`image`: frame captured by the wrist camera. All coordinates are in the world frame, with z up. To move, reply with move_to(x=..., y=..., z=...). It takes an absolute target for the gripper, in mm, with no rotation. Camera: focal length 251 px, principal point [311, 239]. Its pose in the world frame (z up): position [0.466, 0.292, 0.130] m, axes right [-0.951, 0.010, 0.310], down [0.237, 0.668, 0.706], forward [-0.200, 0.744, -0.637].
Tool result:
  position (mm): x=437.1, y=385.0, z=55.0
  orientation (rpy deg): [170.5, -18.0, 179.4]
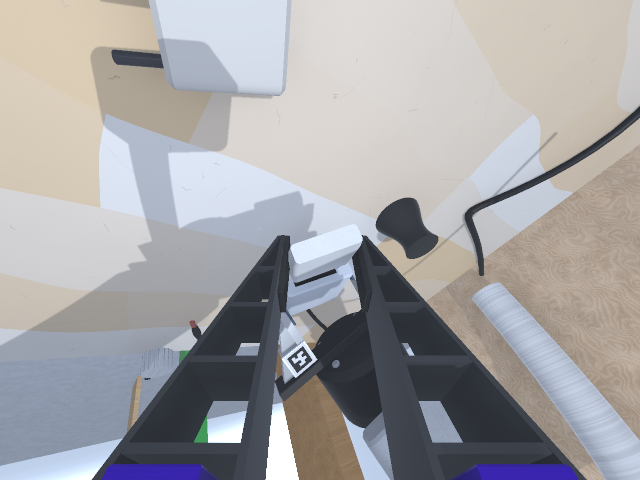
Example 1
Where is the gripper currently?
x=437.1, y=385.0, z=55.0

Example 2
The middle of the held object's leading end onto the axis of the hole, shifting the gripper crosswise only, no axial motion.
move_to(x=437.1, y=385.0, z=54.9)

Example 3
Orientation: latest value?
[170.5, -18.0, 179.4]

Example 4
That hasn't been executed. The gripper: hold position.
move_to(x=437.1, y=385.0, z=55.0)
